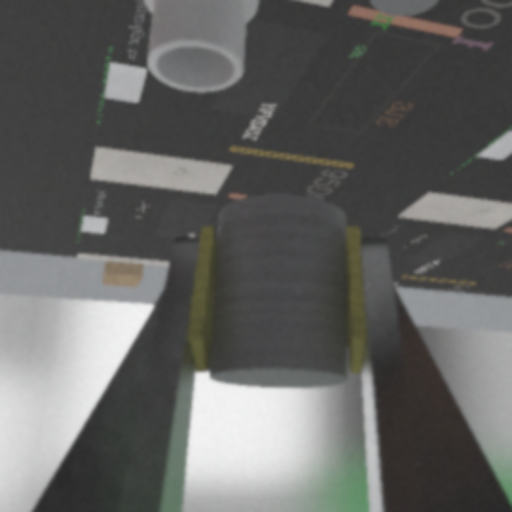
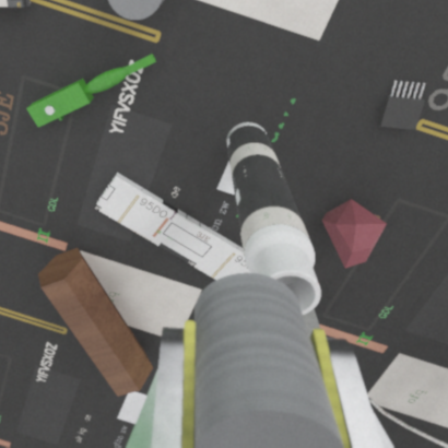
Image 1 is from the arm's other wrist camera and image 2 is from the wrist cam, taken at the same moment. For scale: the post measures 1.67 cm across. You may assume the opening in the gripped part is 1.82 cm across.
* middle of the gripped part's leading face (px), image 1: [282, 216]
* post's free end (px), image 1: [195, 68]
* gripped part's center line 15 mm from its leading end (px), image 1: [280, 298]
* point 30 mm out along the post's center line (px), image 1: [183, 231]
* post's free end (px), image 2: [289, 295]
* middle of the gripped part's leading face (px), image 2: [246, 313]
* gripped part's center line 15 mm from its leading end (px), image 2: [256, 378]
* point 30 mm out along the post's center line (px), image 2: [320, 403]
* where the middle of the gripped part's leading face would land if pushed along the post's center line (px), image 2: [237, 248]
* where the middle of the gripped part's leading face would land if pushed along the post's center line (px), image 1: [284, 110]
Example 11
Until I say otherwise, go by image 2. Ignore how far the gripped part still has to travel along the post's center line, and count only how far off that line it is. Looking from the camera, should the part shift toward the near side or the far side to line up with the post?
Far side
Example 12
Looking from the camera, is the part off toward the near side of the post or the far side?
Near side
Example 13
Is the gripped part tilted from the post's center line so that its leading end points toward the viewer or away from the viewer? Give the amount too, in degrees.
0°
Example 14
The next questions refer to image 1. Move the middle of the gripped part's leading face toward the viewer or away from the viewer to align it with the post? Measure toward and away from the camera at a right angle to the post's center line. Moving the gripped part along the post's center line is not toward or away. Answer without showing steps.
toward
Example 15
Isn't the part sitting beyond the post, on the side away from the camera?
Yes
